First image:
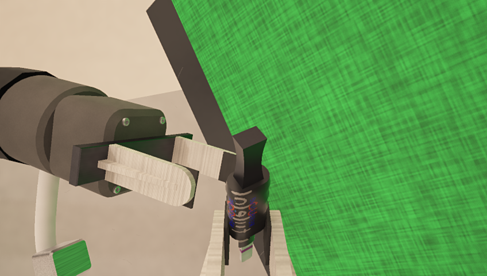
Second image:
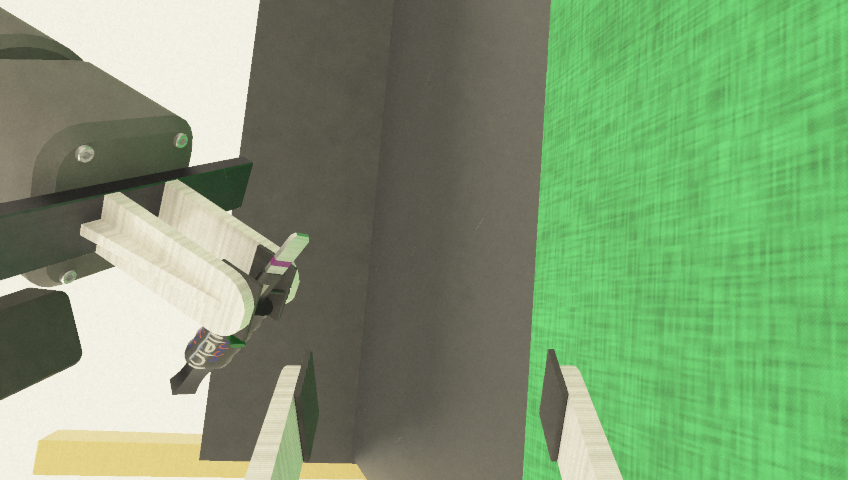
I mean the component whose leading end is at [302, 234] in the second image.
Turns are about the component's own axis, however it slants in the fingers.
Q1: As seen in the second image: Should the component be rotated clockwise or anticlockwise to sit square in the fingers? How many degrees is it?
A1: anticlockwise, 30.2°

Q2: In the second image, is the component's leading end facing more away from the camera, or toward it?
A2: toward
